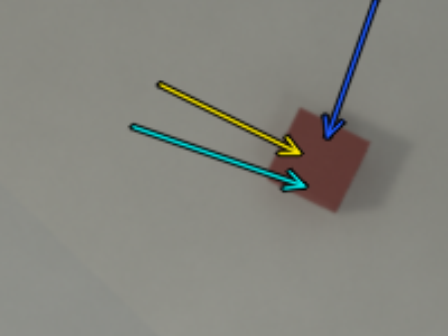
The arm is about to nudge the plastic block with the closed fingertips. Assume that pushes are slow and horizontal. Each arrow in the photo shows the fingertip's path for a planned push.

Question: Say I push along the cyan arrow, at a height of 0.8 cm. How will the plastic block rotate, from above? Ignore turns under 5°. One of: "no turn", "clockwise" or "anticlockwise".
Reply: anticlockwise
